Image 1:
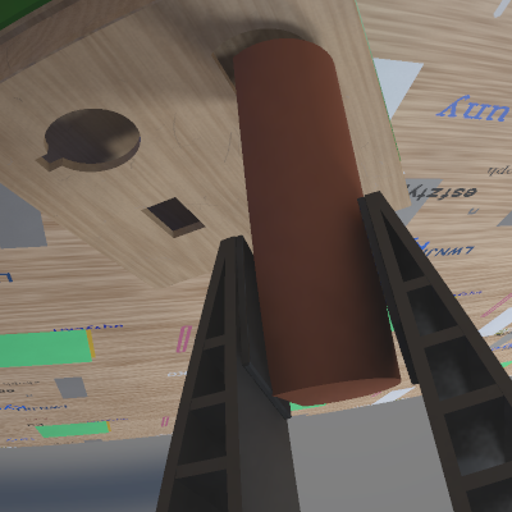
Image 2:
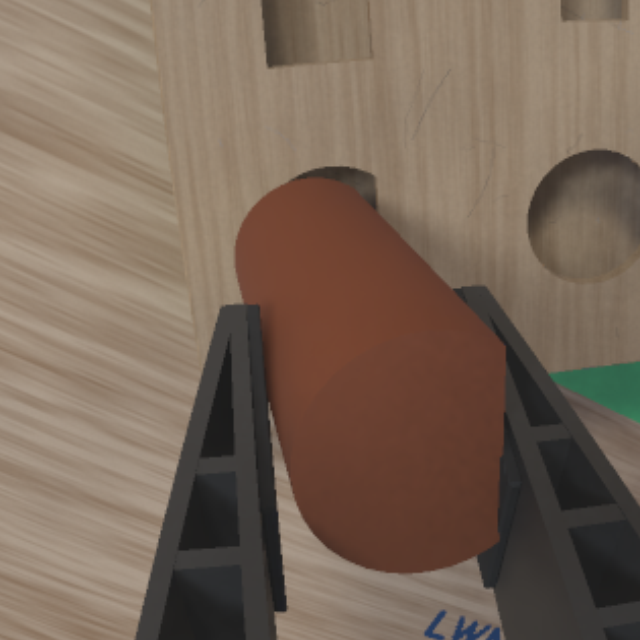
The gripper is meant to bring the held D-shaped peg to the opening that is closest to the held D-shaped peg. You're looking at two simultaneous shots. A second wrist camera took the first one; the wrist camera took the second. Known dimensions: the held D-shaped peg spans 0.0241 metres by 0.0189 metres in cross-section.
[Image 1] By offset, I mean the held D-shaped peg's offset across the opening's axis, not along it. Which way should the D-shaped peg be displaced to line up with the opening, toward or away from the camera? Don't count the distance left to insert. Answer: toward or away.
away
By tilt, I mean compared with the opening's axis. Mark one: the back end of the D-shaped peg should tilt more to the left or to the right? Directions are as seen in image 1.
right
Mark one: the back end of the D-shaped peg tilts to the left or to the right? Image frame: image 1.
left
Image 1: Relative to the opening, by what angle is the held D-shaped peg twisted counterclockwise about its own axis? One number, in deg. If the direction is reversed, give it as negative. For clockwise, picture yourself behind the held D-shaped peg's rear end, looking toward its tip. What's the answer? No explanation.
-2
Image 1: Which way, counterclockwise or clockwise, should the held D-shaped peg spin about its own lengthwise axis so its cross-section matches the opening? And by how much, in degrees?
2 degrees counterclockwise
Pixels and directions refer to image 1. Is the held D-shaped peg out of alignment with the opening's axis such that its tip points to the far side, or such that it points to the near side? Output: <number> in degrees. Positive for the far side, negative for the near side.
-4
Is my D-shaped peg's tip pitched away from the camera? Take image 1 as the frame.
No.
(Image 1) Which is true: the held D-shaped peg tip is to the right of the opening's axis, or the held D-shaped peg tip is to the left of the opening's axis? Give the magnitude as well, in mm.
4 mm right
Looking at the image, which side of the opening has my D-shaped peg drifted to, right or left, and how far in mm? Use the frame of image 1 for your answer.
Right, 4 mm
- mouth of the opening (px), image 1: (260, 72)
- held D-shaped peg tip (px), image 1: (279, 77)
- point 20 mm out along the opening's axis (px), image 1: (276, 143)
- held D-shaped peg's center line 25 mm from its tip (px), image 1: (294, 178)
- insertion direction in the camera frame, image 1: [-0.23, -0.87, 0.44]
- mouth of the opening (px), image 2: (334, 243)
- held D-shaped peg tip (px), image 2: (312, 255)
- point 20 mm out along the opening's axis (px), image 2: (348, 289)
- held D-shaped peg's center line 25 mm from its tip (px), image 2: (342, 307)
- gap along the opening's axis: 4 mm
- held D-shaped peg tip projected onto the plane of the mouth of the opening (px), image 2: (310, 247)
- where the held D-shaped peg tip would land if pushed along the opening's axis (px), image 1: (276, 65)
